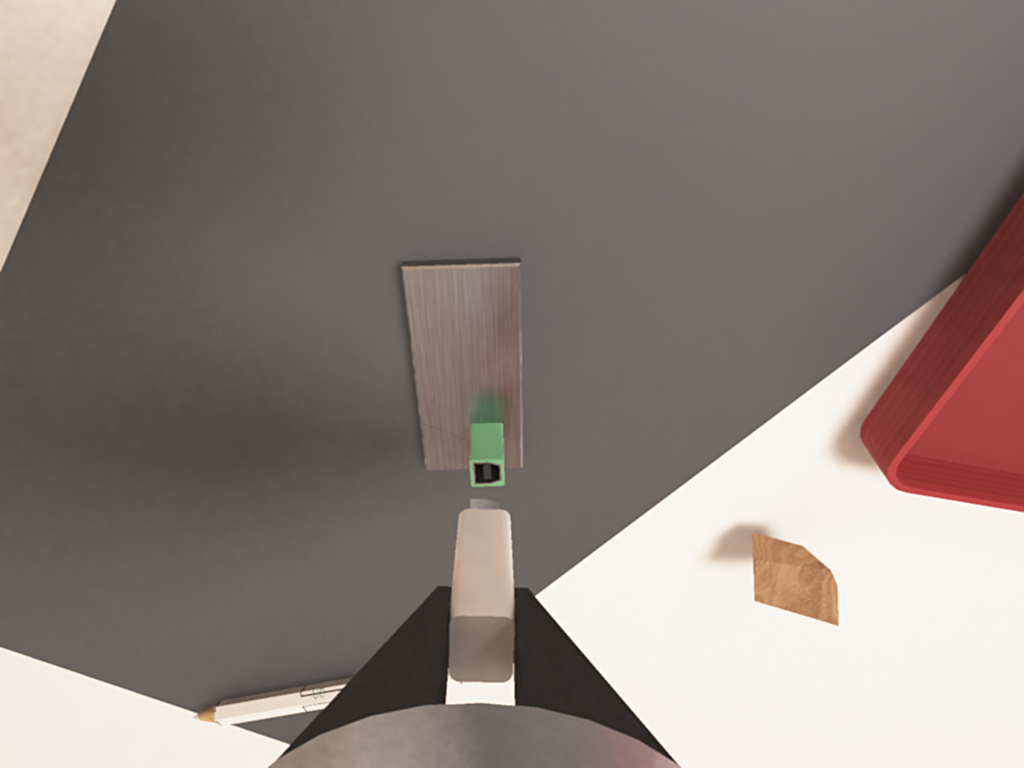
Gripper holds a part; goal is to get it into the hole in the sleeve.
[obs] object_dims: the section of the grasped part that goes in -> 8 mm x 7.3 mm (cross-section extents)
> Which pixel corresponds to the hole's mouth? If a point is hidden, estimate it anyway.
x=487, y=473
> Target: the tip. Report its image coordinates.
x=484, y=512
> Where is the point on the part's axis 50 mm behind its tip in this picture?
x=481, y=637
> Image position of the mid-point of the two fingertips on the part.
x=482, y=603
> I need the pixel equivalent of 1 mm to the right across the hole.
3.3
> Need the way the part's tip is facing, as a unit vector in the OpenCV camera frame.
[-0.01, -0.29, 0.96]
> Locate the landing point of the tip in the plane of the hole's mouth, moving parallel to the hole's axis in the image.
x=484, y=444
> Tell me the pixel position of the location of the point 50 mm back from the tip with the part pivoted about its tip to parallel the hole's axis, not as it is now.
x=484, y=698
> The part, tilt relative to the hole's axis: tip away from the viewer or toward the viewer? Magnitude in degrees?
Away, 19°
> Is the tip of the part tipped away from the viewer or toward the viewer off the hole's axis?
Away
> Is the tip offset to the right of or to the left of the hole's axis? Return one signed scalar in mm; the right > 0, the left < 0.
-1
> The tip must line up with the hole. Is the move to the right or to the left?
Right
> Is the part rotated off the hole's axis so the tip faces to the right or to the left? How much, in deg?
Right, 1°
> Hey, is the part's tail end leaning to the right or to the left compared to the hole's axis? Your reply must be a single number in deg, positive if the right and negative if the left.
-1
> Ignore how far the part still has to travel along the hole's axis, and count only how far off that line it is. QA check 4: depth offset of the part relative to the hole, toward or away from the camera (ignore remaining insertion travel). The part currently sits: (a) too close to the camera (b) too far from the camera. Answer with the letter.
a
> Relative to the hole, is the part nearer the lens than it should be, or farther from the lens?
Nearer
